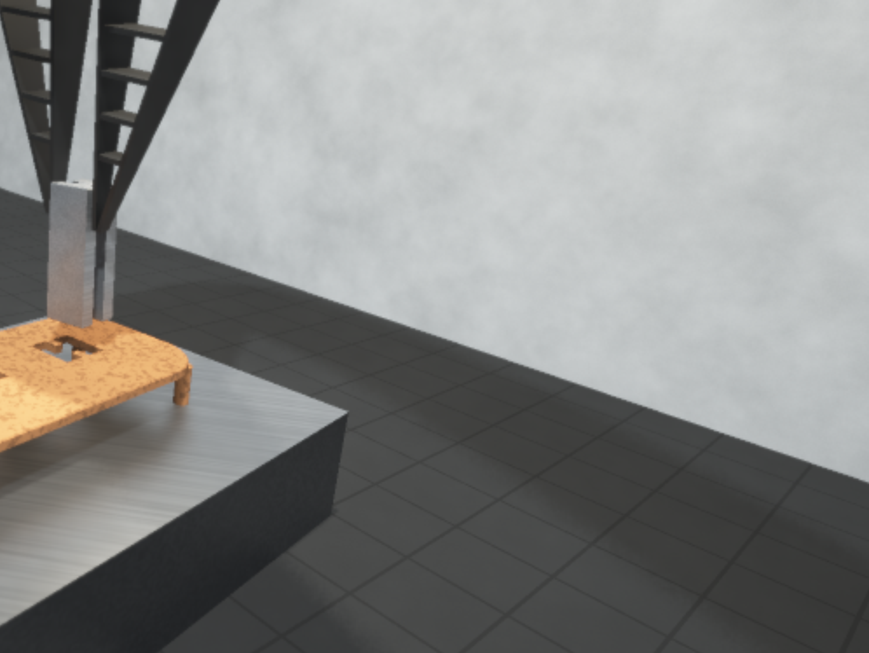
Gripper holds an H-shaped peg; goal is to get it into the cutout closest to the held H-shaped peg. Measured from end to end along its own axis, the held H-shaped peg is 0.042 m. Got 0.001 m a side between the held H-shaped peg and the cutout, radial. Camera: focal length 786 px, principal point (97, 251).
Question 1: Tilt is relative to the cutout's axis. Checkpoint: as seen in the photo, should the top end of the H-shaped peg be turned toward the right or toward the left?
right

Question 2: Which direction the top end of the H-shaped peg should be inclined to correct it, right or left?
It should be inclined to the right.

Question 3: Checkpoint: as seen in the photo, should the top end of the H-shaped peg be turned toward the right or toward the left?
right

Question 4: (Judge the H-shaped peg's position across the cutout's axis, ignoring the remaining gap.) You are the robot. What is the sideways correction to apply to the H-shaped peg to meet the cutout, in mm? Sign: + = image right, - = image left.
-3.1 mm
